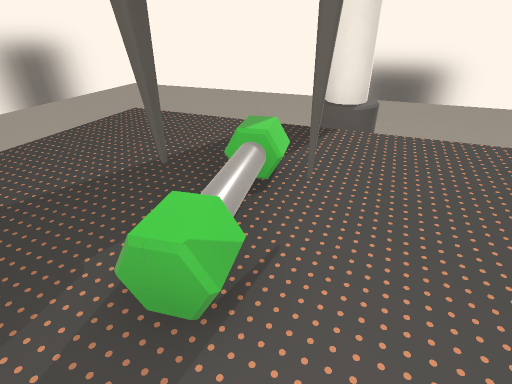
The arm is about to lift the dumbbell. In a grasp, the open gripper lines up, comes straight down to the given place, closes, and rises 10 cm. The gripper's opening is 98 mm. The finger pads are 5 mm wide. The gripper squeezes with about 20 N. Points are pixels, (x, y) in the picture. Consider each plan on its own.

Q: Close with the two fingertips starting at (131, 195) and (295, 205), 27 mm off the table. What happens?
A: It slips out of the fingers as they lift.

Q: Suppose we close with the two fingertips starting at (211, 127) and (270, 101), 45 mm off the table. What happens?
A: The fingers miss it, and close on air.

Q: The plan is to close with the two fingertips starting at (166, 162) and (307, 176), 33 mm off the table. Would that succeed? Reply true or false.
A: false

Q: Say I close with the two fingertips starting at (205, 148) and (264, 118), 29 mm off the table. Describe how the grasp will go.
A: A finger catches its edge, and pushes it aside.

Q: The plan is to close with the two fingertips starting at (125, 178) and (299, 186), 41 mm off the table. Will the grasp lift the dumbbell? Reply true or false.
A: false

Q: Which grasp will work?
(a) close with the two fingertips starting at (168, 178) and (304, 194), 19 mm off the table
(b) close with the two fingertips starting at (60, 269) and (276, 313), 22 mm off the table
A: (a)

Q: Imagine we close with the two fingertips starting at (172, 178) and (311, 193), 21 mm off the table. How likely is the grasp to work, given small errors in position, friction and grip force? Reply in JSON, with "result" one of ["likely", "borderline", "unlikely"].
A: {"result": "likely"}
